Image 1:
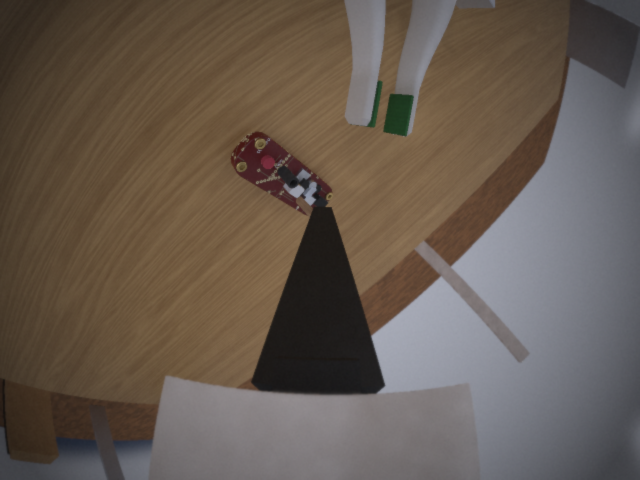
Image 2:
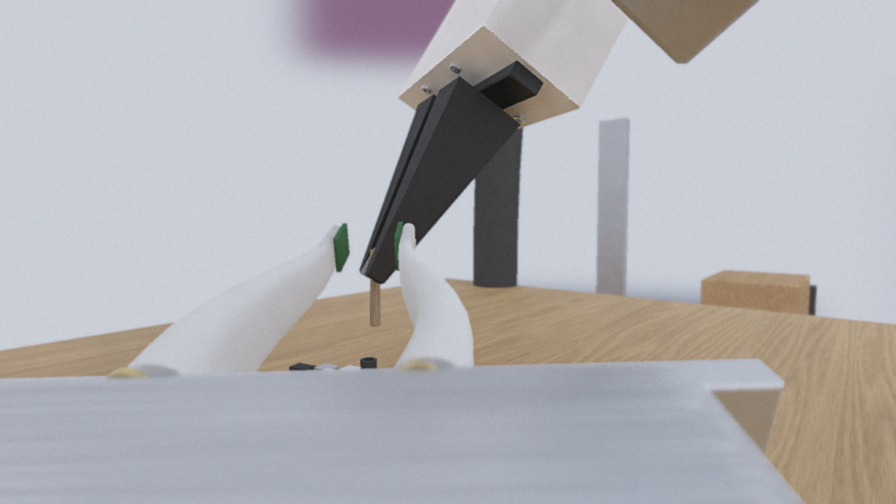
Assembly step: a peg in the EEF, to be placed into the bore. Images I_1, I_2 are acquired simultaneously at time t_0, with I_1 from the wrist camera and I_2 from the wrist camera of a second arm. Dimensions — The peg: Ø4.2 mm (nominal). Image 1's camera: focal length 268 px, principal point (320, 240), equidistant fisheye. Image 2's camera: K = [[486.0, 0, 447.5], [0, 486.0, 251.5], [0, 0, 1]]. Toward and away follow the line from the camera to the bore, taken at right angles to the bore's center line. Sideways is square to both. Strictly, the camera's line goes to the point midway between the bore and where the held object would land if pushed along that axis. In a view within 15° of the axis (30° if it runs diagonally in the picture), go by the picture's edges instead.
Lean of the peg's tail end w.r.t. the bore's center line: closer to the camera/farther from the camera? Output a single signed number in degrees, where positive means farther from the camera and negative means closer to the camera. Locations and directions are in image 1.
-4

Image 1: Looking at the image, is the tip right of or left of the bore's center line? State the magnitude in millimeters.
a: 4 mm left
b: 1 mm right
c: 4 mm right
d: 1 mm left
a

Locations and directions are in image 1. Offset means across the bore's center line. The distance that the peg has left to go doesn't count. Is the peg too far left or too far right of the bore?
left
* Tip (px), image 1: (299, 200)
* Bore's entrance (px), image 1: (293, 183)
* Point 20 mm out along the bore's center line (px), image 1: (311, 202)
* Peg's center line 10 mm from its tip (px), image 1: (308, 209)
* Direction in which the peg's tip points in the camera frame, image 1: [-0.50, -0.59, 0.64]
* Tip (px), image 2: (375, 325)
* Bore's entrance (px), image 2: (368, 359)
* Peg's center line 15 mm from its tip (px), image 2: (375, 290)
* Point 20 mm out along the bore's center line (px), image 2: (367, 311)
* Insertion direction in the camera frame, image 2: [0.01, 1.00, 0.08]
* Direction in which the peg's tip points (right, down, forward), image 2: [-0.02, 0.99, 0.15]
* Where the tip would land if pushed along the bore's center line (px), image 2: (375, 357)
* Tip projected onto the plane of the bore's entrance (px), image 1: (288, 187)
